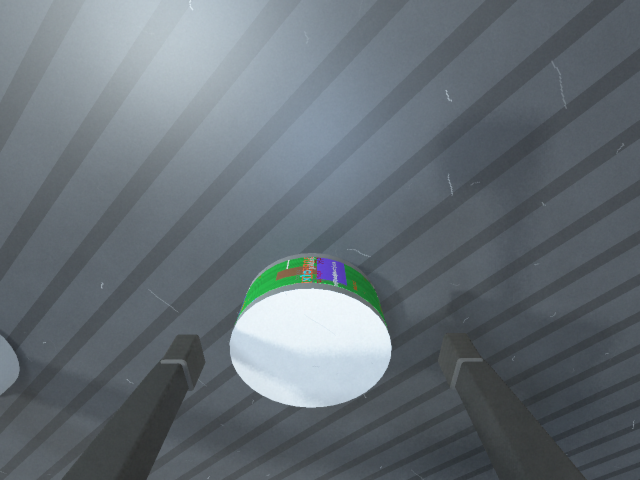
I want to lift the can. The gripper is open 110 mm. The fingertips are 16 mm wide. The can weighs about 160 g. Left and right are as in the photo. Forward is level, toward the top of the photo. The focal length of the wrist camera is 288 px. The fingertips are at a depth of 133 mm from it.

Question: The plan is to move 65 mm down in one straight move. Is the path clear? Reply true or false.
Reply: false

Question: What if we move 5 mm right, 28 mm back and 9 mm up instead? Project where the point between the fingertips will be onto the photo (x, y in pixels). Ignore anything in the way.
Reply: (332, 406)

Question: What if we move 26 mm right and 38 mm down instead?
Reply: (365, 297)

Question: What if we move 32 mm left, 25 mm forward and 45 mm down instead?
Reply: (264, 254)

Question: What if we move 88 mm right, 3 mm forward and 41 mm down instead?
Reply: (470, 290)
